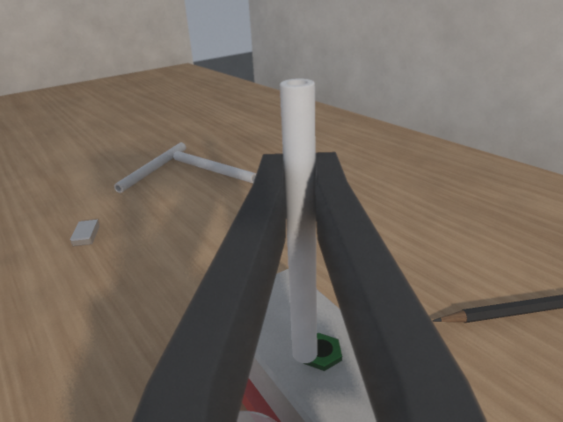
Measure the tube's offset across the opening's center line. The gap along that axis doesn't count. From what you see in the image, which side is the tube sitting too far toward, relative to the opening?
The left
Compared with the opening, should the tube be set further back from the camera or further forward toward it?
Further back
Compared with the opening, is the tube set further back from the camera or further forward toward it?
Further forward
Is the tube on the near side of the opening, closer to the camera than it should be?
Yes
